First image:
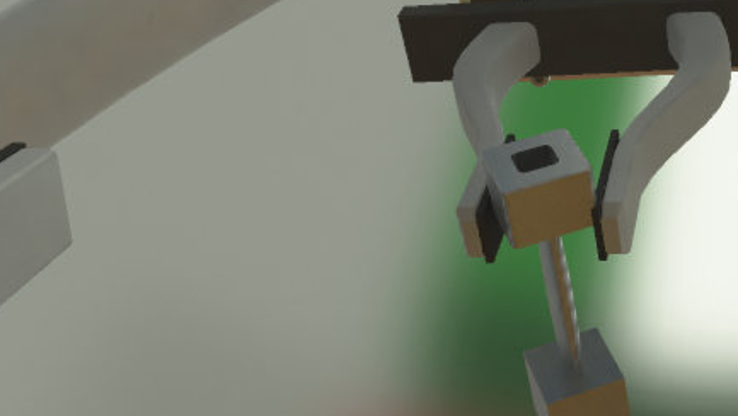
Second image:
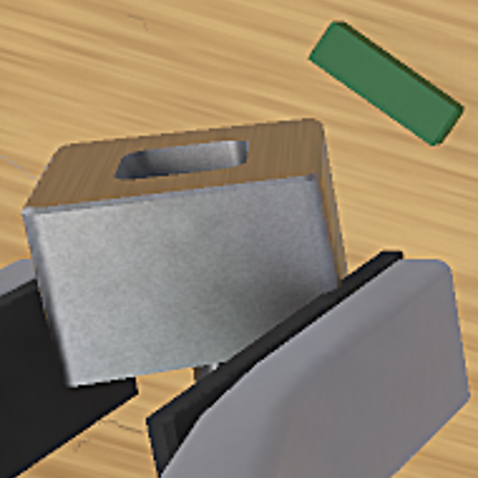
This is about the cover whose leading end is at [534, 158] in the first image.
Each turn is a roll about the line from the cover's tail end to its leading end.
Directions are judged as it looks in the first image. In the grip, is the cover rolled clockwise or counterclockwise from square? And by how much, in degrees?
Counterclockwise, 27.1 deg
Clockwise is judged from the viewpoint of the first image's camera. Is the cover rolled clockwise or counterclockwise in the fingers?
Counterclockwise
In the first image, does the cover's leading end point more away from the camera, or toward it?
Toward
